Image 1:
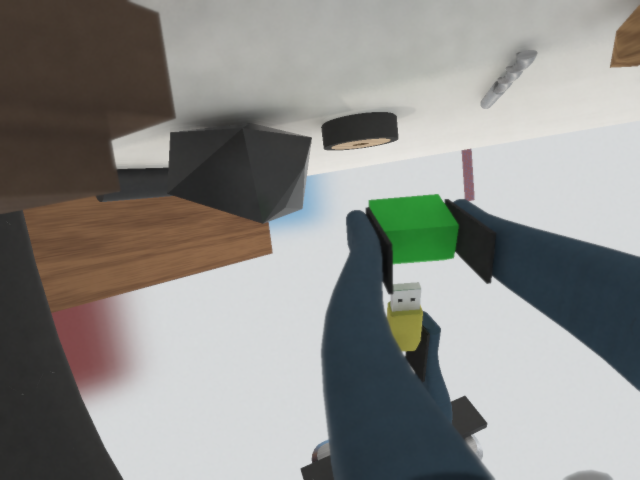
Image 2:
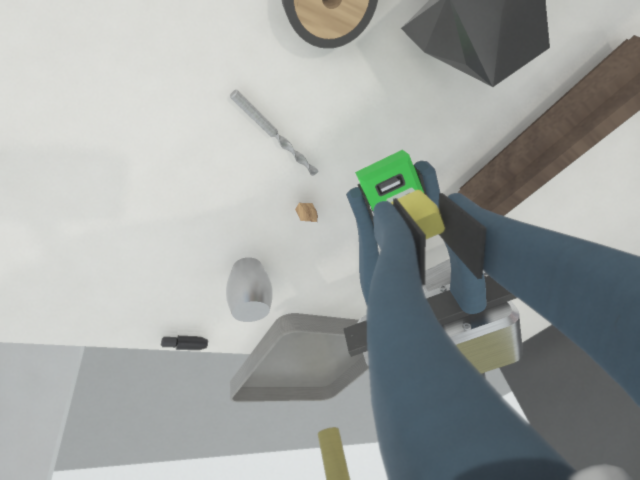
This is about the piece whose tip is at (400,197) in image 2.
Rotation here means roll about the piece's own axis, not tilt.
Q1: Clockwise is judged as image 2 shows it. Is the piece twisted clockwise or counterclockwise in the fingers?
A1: counterclockwise
